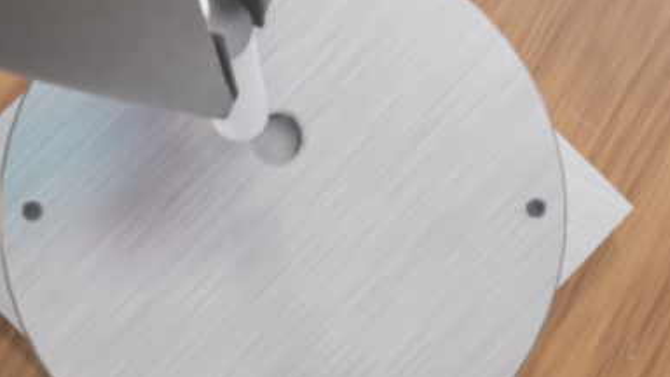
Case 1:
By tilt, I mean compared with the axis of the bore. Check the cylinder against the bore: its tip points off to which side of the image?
Right
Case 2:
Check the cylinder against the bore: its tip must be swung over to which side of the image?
Left
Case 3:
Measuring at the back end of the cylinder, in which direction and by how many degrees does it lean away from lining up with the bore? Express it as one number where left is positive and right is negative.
+6.6°
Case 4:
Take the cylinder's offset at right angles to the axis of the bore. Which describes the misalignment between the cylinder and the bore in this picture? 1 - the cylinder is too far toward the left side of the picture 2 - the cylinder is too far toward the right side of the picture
1
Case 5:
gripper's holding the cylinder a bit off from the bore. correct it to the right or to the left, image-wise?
to the right
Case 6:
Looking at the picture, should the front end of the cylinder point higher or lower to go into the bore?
higher
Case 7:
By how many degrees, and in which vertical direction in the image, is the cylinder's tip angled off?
9.3° down
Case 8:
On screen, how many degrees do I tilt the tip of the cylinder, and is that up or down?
9.3°, up
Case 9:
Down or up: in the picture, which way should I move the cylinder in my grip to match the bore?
down
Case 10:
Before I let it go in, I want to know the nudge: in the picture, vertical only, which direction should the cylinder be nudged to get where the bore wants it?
Down
